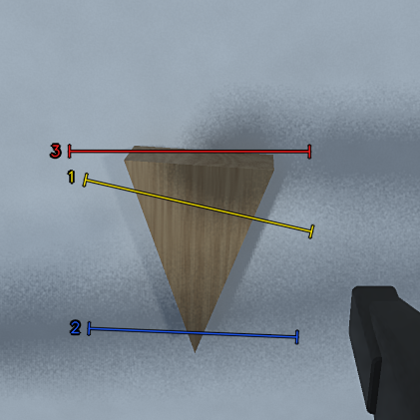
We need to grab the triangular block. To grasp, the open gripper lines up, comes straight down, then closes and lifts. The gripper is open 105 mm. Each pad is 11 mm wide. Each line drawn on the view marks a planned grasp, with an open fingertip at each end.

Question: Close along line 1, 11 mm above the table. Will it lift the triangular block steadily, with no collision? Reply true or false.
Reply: true
